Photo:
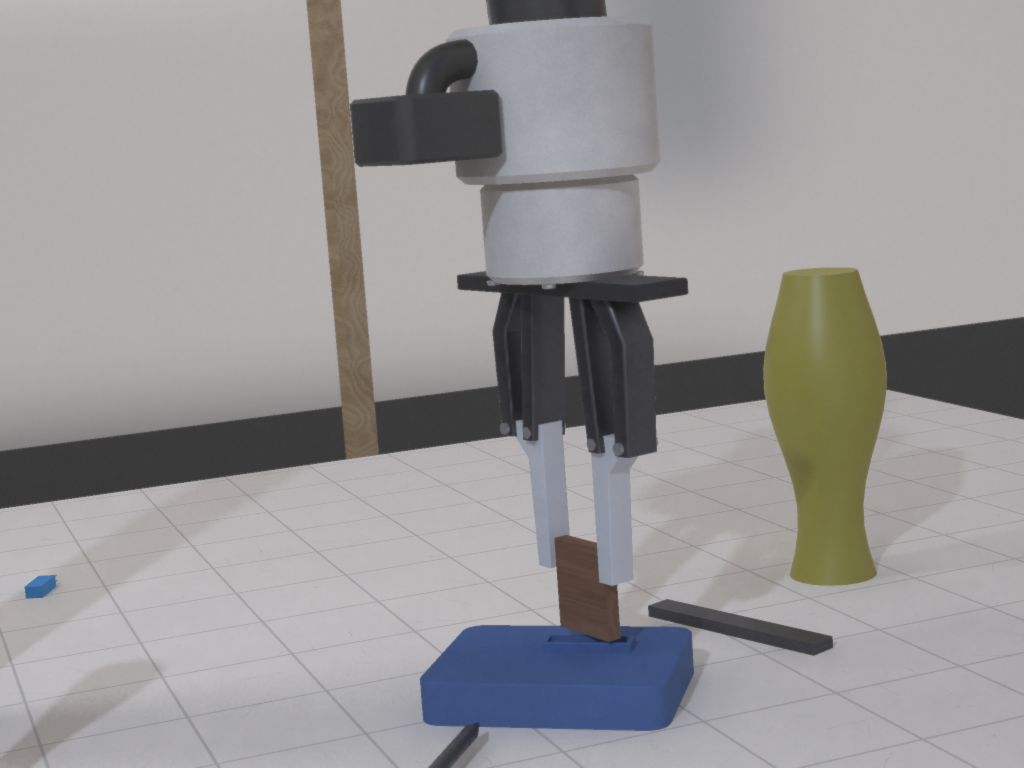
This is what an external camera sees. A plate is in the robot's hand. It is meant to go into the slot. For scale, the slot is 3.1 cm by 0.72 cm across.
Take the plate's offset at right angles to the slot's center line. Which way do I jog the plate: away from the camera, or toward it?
toward
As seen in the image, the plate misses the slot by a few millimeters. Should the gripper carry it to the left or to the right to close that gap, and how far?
To the left, 1 mm
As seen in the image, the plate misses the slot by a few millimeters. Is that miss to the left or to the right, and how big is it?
To the right, 1 mm
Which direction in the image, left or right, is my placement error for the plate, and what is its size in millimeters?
Right, 1 mm
